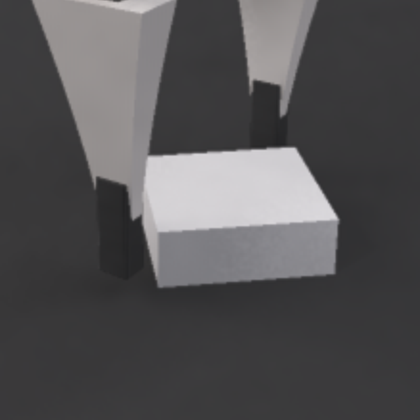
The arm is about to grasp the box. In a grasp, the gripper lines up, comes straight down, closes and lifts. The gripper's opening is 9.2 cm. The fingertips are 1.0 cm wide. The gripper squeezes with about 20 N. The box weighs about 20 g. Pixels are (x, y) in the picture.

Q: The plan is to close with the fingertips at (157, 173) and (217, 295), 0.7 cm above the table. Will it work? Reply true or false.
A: true
